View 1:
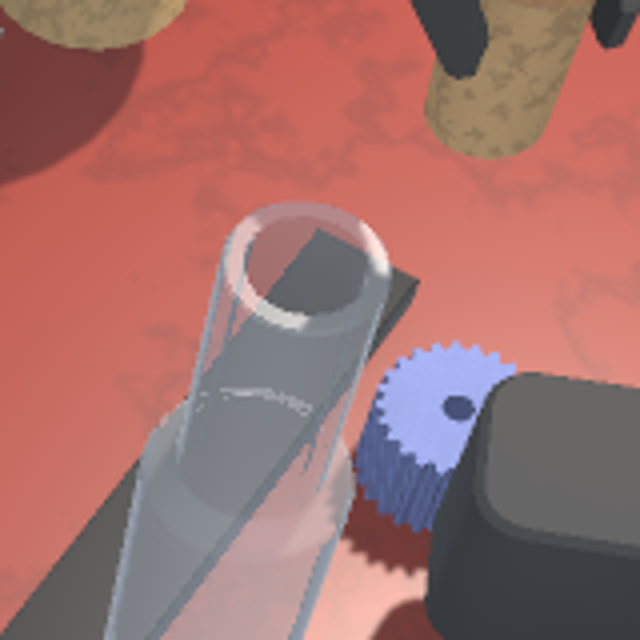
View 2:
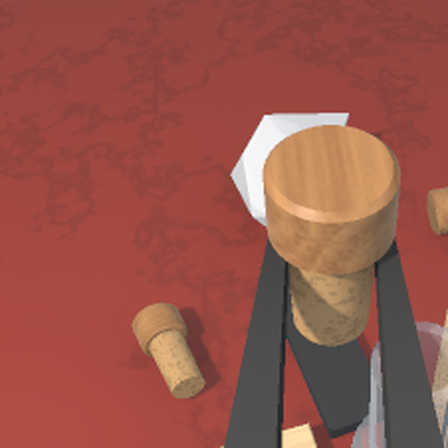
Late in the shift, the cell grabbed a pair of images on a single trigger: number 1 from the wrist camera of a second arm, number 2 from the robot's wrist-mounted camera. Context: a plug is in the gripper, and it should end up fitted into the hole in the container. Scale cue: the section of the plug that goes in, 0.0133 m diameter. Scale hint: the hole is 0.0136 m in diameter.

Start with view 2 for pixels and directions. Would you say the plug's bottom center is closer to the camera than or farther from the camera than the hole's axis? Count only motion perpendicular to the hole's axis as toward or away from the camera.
Closer
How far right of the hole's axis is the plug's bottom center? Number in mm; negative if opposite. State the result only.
-15.8
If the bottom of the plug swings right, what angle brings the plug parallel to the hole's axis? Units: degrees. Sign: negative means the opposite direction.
2.0
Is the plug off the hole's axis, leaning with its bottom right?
No
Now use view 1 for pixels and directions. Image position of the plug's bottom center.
(486, 111)
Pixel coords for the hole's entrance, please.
(306, 265)
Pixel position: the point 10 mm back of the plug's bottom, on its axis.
(509, 37)
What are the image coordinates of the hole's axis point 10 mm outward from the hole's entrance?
(324, 200)
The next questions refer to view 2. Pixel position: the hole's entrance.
(421, 362)
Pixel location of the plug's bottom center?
(331, 314)
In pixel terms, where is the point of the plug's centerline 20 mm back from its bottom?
(331, 235)
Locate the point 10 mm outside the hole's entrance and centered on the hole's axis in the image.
(424, 332)
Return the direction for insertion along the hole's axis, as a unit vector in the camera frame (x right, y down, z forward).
[0.02, 0.73, 0.68]
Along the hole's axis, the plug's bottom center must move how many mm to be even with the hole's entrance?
17.9 mm
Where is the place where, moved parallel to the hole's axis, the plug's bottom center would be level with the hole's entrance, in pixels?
(334, 369)
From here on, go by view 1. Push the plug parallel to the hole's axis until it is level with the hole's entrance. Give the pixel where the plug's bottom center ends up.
(443, 232)
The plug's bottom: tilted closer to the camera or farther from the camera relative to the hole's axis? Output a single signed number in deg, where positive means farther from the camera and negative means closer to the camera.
1.3
